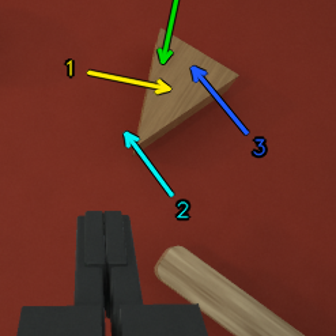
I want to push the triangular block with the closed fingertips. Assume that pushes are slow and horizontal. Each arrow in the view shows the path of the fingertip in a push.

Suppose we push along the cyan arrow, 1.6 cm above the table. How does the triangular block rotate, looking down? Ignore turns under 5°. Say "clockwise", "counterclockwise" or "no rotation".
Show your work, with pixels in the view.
The push goes from (171, 194) to (126, 133).
In the view, it goes mostly up.
The center of mass is at (175, 90).
The push's line passes left of the center of mass.
Pushing up, left of the center of mass, turns it clockwise.
Answer: clockwise
